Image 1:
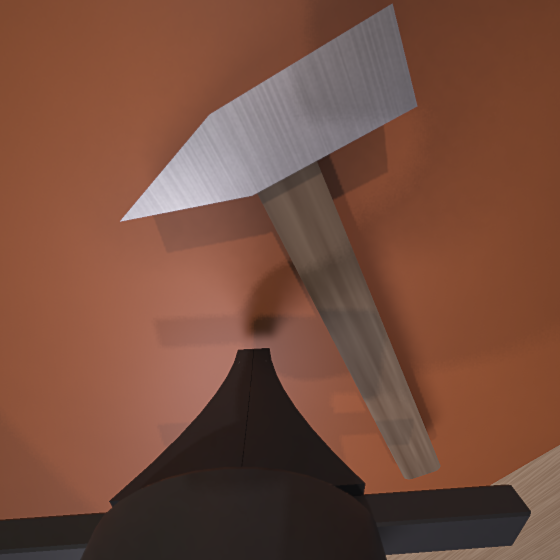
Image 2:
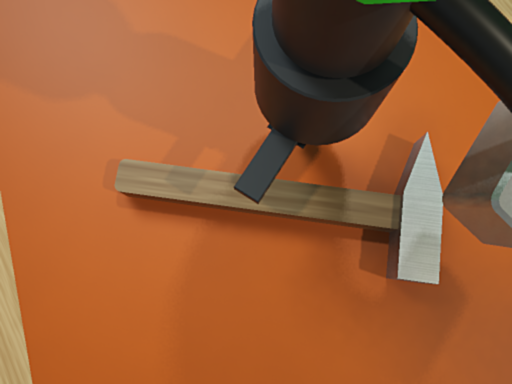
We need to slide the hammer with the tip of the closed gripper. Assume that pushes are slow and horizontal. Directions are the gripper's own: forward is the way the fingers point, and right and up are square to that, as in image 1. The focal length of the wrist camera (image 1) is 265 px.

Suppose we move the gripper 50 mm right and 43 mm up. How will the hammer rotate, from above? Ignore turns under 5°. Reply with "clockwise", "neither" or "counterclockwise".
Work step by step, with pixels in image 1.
The push goes from (254, 354) to (377, 254).
In image 1, it goes mostly right.
The center of mass is at (291, 169).
The push's line passes below the center of mass.
Pushing right, below the center of mass, turns it counterclockwise.
Answer: counterclockwise

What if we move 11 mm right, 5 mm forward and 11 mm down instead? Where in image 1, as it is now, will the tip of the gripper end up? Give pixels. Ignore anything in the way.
(279, 364)

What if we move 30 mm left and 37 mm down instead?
(199, 419)
